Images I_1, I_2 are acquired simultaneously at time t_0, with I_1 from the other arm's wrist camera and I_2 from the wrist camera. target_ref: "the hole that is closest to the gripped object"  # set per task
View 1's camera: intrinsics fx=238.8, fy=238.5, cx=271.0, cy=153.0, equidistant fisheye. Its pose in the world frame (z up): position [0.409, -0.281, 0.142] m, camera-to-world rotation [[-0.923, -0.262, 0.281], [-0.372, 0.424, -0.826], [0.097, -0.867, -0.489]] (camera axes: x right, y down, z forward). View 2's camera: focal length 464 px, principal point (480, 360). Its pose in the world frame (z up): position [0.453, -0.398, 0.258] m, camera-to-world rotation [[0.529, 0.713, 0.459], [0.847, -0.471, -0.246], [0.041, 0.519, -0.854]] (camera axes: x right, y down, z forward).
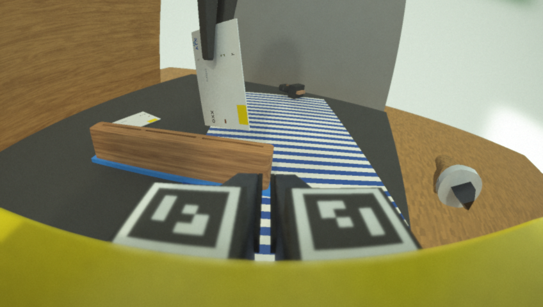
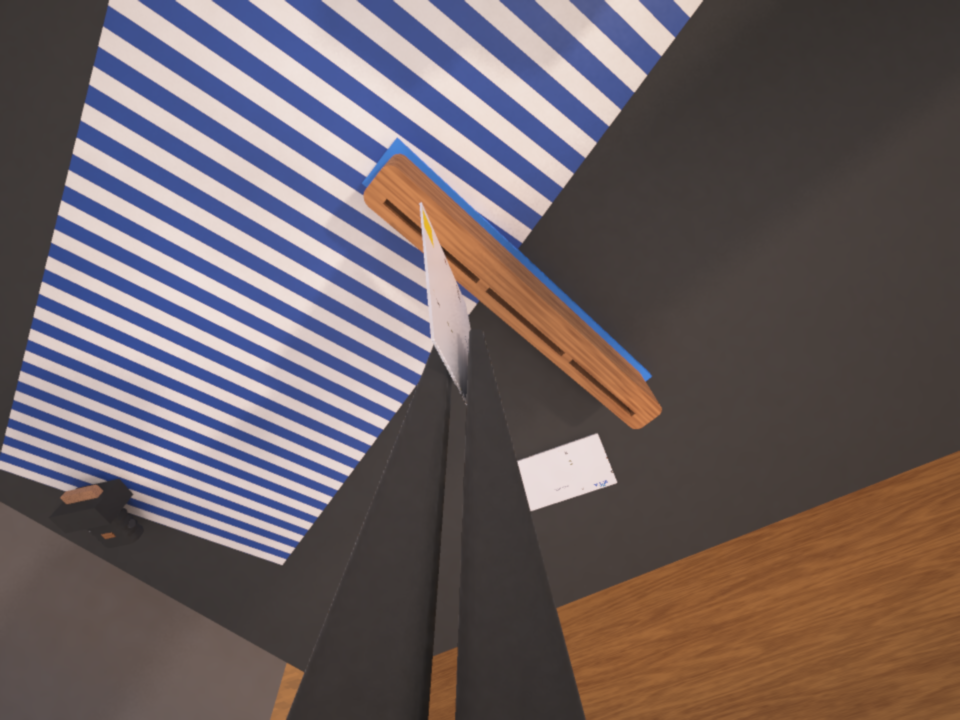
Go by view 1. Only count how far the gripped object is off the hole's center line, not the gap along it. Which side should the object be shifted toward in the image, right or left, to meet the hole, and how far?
Right, 5.7 mm

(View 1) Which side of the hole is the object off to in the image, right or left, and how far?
Left, 5.7 mm

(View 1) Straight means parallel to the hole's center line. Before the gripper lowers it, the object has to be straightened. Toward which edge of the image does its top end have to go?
Right

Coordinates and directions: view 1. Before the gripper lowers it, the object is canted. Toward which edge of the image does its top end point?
Left

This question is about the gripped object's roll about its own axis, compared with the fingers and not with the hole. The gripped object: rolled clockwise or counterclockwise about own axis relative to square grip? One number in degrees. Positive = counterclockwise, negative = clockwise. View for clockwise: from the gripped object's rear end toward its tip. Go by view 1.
+18

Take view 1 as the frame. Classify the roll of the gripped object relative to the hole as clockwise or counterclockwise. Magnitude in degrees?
28° clockwise

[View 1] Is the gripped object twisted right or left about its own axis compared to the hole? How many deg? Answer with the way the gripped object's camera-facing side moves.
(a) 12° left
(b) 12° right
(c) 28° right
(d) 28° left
d

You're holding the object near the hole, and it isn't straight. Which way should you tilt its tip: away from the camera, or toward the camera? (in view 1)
away

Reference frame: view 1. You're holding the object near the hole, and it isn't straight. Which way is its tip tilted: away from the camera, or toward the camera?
toward
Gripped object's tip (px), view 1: (225, 127)
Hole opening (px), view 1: (231, 142)
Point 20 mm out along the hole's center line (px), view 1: (232, 121)
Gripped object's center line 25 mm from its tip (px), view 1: (221, 98)
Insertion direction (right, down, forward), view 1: [-0.10, 0.87, 0.49]
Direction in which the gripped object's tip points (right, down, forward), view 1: [0.09, 0.91, 0.40]
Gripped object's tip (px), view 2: (444, 257)
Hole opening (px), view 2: (433, 243)
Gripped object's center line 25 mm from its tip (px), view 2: (449, 289)
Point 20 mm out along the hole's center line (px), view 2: (431, 257)
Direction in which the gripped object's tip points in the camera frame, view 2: [-0.13, -0.67, 0.73]
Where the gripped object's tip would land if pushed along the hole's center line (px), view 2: (445, 247)
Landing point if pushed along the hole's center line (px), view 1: (225, 142)

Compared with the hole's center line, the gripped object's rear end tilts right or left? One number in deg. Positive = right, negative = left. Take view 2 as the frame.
+7

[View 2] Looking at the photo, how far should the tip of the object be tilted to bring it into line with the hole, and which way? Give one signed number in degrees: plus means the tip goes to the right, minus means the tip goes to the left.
7°

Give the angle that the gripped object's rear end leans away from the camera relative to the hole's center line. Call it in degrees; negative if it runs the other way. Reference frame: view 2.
+10
